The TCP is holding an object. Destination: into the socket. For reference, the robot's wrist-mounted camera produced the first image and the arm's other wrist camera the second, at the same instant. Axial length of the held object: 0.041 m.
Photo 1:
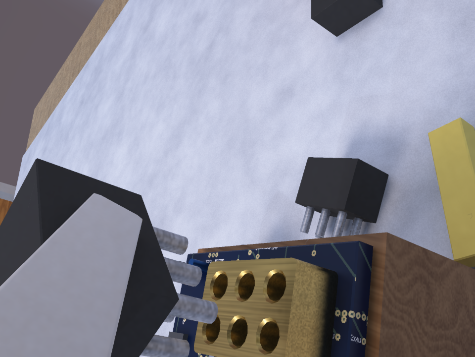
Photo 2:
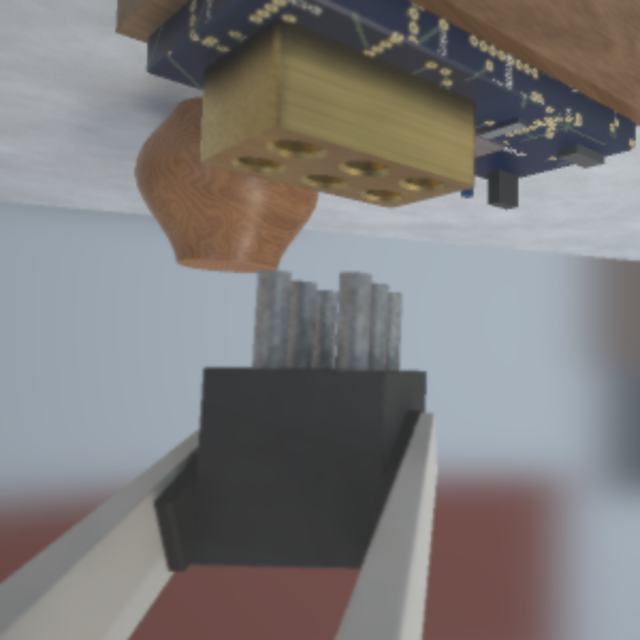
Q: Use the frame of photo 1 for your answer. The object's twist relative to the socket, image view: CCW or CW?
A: CW
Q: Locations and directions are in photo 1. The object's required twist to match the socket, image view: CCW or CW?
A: CCW
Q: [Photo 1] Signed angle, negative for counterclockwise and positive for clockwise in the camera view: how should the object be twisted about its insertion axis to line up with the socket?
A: -42°
